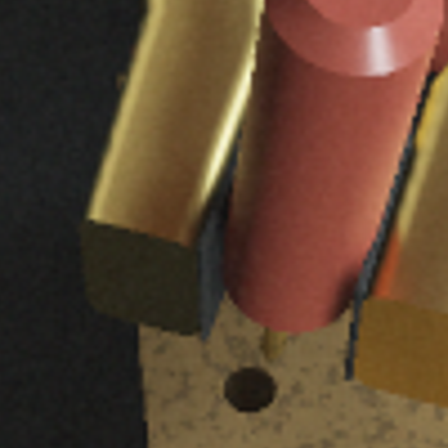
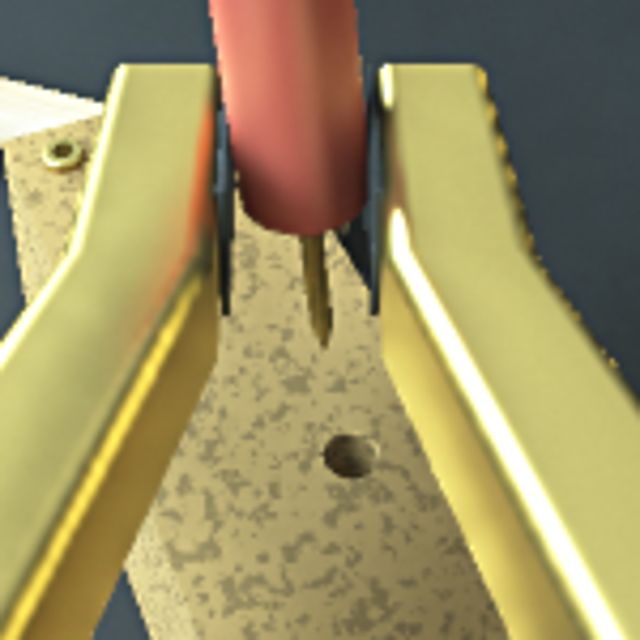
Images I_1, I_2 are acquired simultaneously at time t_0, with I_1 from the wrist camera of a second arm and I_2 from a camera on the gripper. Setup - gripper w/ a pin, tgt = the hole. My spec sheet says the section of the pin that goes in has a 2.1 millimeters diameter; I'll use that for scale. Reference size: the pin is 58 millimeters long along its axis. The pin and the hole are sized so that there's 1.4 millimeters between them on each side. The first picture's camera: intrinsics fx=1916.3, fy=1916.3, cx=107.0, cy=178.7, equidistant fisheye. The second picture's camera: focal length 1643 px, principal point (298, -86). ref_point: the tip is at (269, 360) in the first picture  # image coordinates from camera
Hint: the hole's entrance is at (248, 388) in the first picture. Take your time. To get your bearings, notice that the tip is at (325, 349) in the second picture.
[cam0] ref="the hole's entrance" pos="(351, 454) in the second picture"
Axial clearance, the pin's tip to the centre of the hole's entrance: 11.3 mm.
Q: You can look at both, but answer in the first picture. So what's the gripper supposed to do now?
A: Tilt the pin's upper end 4 deg left and 6 deg farther from the camera, pivoting on its tip. Shift the pin 1.7 mm left and 3.2 mm farther from the camera. Then push it straight in.
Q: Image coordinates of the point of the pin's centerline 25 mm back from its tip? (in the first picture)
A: (300, 228)
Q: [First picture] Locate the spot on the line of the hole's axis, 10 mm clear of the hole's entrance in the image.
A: (250, 335)
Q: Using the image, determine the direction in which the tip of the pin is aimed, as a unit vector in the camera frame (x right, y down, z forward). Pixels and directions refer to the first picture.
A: [-0.02, 0.48, 0.88]
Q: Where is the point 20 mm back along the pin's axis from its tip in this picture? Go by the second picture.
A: (303, 173)
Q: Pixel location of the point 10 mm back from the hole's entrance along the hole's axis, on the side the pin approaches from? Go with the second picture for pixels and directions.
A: (353, 383)
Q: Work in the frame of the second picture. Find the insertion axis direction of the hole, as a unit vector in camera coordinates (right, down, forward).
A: [0.00, 0.81, 0.58]
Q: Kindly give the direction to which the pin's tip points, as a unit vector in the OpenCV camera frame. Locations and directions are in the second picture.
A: [0.10, 0.85, 0.52]
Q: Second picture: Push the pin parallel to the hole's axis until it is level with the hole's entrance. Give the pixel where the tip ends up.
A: (324, 430)
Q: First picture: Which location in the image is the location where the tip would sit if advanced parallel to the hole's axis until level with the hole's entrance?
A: (265, 420)
